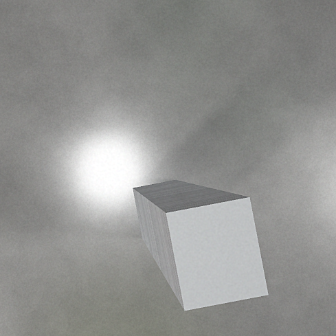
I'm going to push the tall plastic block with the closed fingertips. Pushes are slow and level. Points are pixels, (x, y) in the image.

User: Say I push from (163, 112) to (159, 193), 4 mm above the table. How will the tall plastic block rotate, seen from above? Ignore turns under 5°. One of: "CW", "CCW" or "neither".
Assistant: neither

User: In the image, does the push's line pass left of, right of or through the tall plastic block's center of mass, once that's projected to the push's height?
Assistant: Through it

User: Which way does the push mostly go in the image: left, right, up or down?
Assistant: down
